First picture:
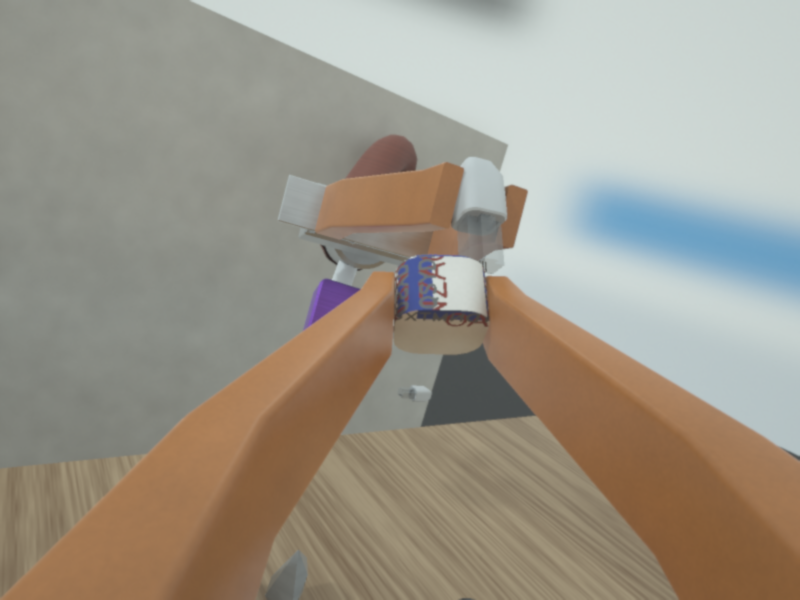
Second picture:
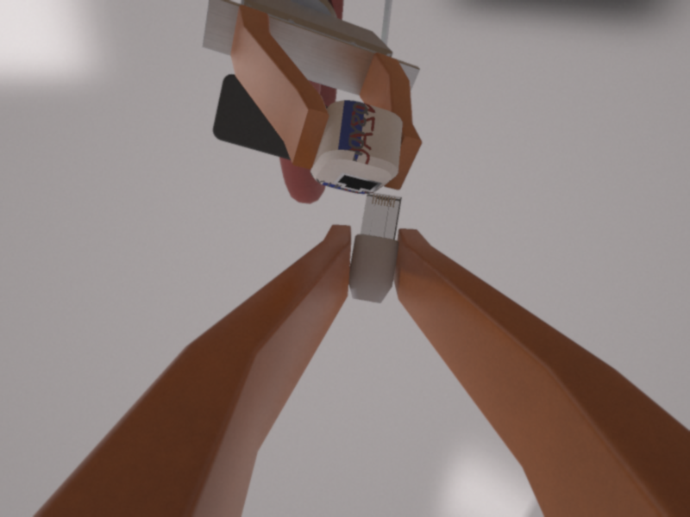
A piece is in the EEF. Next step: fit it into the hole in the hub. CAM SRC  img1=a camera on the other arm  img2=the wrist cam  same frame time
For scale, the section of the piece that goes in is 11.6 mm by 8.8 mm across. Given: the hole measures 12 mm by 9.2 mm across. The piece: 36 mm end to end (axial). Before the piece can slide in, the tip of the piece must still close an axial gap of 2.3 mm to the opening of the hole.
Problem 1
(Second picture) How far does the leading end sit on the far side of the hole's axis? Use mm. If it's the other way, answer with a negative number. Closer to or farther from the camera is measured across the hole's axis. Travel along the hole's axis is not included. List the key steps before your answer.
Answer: The second picture: leading end at (383, 196), hole at (357, 182)
The first picture: leading end at (481, 267), hole at (448, 273)
Let g be the gap along the axis, d the offset away from the second picture's camera, and s the offset to the right in the second picture
s ≈ 9.2 mm
In the second picture it looks 3.6 mm out along the axis: 0.92 g + 0.4 d - 0.01 s = 3.6
In the first picture it looks 10.0 mm across the axis (right is positive): 0.49 d + 0.87 s = 10.0
Solving: g = 2.2 mm, d = 4.1 mm
Answer: 4.1
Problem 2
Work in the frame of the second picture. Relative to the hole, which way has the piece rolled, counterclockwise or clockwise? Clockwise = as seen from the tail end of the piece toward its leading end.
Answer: counterclockwise
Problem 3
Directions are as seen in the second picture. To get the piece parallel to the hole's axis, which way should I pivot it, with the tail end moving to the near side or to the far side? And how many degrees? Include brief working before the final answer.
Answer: If it were straight, the piece would be seen about 68° from end-on
It's seen about 75° from end-on
Its tail end leans 75 - 68 = 7° to the far side, so its leading end points to the near side
Answer: 7° to the near side
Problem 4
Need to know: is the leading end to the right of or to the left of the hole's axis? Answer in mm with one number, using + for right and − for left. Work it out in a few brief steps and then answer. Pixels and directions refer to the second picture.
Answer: Leading end at (383, 196), hole at (357, 182)
Gap along the axis ≈ 2.3 mm
Pushed straight in, it lands at (384, 190)
Its miss has a component of 27.4 px right
Scale that way ≈ 2.96 px/mm
Offset = 27.4 / 2.96 = 9.3 mm
Answer: 9.3
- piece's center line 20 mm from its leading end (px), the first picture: (477, 209)
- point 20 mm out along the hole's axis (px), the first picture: (445, 220)
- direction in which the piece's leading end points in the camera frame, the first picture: [0.00, 0.93, -0.38]
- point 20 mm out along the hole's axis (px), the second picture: (351, 240)
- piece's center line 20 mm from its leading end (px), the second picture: (374, 253)
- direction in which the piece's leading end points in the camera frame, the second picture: [0.17, -0.98, 0.10]
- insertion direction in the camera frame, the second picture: [0.11, -0.97, 0.23]
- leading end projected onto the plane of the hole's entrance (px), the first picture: (482, 273)
